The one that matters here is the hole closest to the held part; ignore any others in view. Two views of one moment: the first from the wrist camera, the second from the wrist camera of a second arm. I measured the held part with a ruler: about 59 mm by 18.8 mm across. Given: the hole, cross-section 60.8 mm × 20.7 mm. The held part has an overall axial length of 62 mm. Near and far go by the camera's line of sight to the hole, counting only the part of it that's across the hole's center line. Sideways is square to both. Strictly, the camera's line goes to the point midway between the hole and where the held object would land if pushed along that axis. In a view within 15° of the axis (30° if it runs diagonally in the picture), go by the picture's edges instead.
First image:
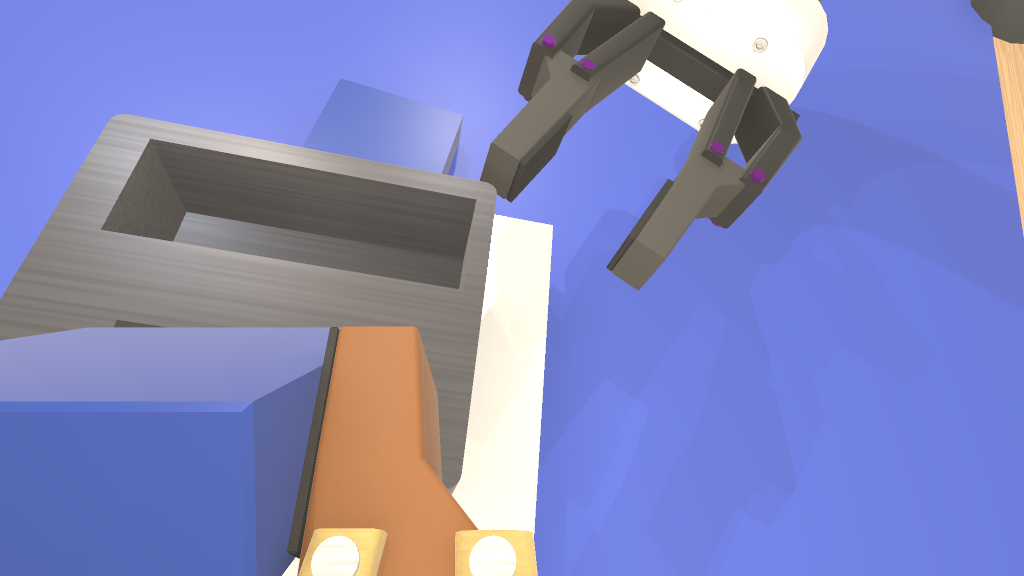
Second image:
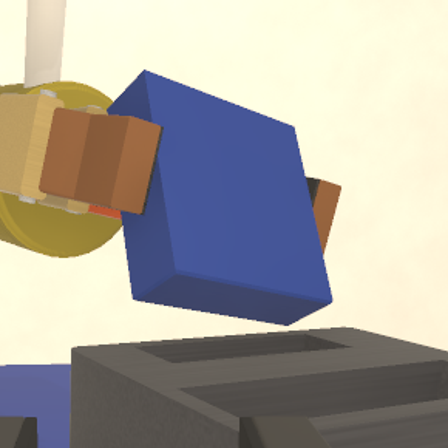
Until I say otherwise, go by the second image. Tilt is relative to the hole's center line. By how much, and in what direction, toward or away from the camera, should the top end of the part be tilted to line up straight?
31° toward the camera

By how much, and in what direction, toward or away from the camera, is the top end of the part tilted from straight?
31° away from the camera

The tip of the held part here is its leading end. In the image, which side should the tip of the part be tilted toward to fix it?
Left

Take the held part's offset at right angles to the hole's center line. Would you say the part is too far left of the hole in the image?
Yes
